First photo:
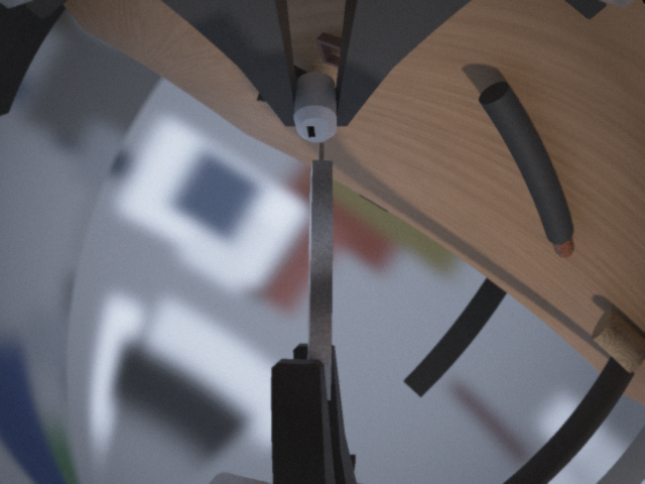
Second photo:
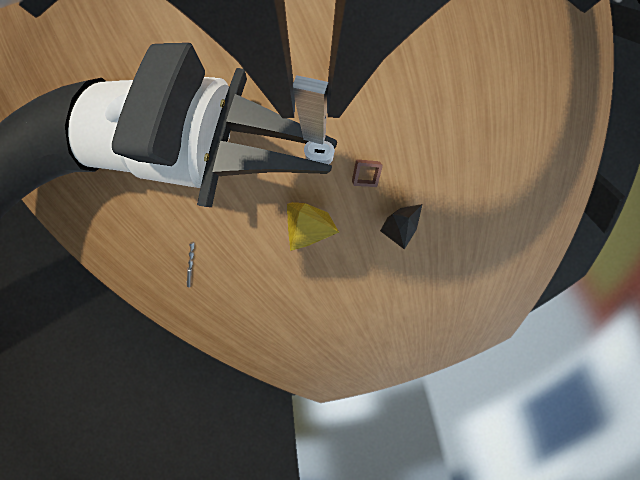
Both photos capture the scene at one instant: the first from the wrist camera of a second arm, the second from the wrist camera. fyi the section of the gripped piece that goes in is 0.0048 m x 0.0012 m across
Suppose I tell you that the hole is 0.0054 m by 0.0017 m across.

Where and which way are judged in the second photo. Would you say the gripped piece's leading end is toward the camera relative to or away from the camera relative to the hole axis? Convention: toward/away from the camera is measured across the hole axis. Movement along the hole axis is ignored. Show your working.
The second photo: tip at (314, 141), hole at (319, 151)
The first photo: tip at (320, 147), hole at (311, 131)
Let g be the gap along the axis, d the offset away from the second photo's camera, and s the offset to the right in the second photo
s ≈ -2.2 mm
In the second photo it looks 5.1 mm out along the axis: 0.27 g + 0.96 d + 0.03 s = 5.1
In the first photo it looks 4.0 mm out along the axis: 0.82 g - 0.17 d + 0.55 s = 4.0
Solving: g = 7.1 mm, d = 3.4 mm
Answer: Away
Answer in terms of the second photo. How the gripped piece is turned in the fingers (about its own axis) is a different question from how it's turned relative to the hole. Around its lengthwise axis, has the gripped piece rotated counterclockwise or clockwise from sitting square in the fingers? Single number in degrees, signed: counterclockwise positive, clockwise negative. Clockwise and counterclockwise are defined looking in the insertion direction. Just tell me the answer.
-17
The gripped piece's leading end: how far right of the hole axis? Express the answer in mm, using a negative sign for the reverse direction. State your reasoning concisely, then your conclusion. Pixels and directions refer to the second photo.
Tip at (314, 141), hole at (319, 151)
Gap along the axis ≈ 7.1 mm
Pushed straight in, it lands at (315, 145)
Its miss has a component of 4.0 px left
Scale that way ≈ 1.8 px/mm
Offset = 4.0 / 1.8 = 2.2 mm
Answer: -2.2
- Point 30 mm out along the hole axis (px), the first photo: (308, 235)
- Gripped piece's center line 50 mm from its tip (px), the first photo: (318, 349)
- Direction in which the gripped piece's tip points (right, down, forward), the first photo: [0.01, -0.99, 0.16]
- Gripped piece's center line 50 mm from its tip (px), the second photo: (311, 99)
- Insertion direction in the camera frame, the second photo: [0.03, -0.09, 1.00]
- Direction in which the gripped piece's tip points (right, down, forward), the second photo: [0.03, -0.09, 1.00]
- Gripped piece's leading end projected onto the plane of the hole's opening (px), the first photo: (321, 125)
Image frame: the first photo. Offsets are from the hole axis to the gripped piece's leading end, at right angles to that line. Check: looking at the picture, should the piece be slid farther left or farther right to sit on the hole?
Farther left
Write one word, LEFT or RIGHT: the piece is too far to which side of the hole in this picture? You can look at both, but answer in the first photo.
RIGHT
